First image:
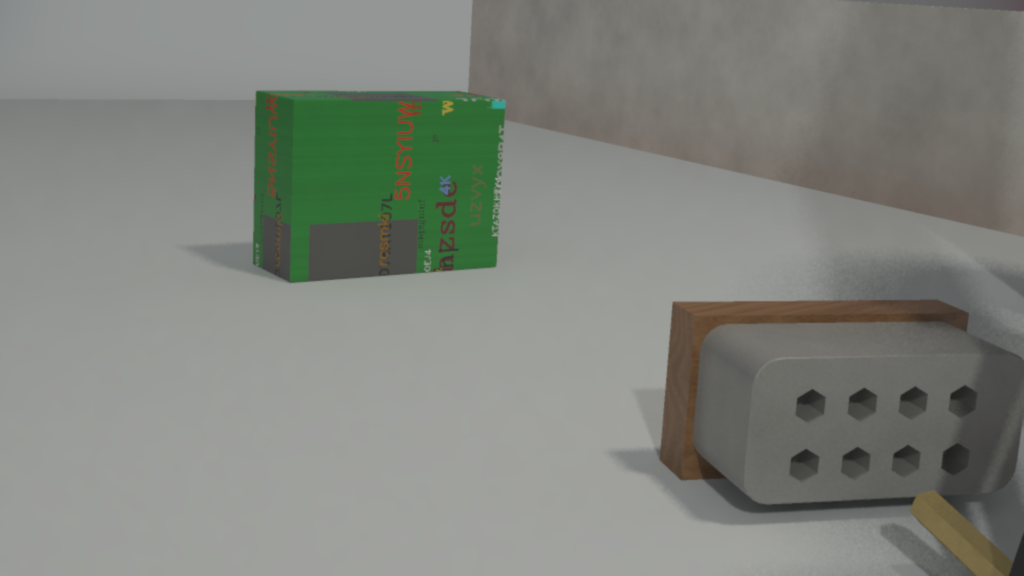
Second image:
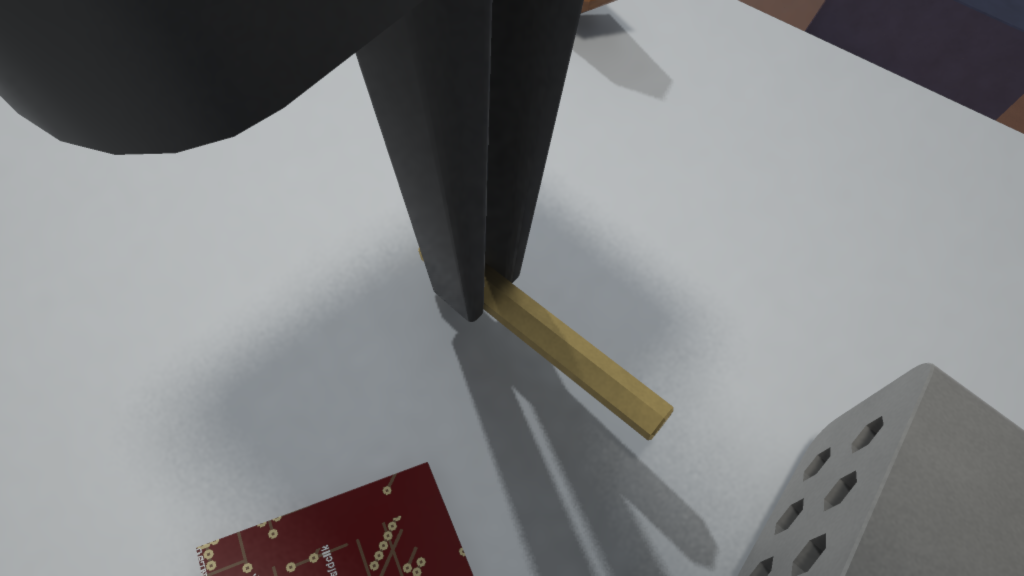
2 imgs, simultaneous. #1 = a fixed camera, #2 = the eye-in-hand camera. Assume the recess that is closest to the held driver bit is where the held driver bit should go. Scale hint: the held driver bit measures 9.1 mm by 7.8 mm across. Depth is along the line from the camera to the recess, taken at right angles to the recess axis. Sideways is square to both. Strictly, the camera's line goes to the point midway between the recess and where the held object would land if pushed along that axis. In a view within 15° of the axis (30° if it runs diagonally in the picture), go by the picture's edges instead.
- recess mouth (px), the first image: [855, 463]
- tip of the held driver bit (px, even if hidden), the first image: [925, 505]
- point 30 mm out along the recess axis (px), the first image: [915, 504]
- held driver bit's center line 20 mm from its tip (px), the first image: [967, 544]
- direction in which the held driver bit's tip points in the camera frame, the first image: [-0.23, -0.32, 0.92]
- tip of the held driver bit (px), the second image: [662, 425]
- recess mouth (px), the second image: [789, 516]
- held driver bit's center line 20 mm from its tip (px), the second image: [587, 366]
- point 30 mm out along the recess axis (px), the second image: [669, 416]
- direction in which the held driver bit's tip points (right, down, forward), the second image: [0.75, 0.58, -0.32]
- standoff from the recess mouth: 3.01 cm
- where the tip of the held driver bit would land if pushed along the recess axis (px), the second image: [783, 526]
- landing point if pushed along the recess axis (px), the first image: [864, 463]
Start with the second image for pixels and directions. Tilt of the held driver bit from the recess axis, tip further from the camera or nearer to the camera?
nearer
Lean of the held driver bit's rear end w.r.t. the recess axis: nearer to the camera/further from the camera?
further
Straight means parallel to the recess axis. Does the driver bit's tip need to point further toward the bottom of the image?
Yes
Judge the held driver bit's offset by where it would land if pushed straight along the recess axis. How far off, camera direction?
1.4 mm too close to the camera.
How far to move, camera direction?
1.4 mm away from the camera.
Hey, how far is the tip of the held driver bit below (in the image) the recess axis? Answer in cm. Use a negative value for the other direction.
0.23
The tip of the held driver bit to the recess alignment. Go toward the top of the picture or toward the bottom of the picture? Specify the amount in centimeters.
0.23 cm up
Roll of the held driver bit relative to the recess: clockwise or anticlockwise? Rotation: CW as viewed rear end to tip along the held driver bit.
clockwise
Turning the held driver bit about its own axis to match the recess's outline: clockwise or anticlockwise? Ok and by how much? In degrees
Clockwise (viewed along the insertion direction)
16 degrees anticlockwise
